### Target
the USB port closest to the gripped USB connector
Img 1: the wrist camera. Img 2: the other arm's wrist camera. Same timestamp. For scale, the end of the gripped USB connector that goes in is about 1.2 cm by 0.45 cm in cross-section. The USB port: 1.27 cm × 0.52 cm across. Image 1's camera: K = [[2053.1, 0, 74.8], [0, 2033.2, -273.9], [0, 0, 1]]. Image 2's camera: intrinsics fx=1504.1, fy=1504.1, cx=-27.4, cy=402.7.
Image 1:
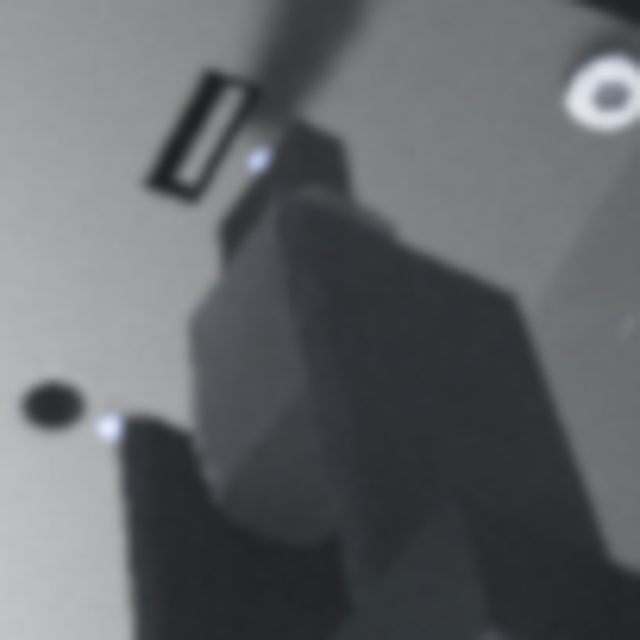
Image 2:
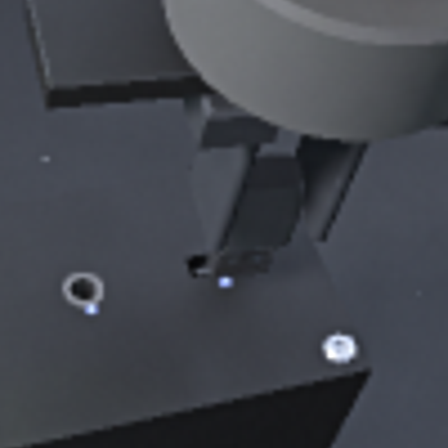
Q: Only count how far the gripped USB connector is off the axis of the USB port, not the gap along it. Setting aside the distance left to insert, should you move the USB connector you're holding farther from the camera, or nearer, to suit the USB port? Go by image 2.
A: Farther

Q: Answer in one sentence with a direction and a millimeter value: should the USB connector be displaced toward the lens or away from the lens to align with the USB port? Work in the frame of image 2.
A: It should be displaced 3.6 mm away from the lens.

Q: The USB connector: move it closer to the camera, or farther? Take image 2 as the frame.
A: Farther

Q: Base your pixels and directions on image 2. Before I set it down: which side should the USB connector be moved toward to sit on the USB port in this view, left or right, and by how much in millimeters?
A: Left, 4.5 millimeters

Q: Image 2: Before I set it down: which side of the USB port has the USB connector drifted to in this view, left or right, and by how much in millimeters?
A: Right, 4.5 millimeters

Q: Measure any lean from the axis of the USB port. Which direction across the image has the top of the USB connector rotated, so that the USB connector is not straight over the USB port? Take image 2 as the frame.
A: Left

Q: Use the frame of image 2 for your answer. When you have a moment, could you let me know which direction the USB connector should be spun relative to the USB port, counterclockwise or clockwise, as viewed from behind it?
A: Counterclockwise

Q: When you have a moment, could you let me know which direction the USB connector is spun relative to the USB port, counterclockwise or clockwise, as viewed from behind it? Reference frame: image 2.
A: Clockwise

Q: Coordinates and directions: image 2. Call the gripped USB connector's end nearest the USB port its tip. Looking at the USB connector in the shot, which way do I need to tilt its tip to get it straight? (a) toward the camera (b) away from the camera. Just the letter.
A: b

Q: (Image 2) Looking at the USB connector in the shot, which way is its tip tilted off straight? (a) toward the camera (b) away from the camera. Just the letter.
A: a

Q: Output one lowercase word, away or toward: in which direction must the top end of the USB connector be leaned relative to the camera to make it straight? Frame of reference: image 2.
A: toward
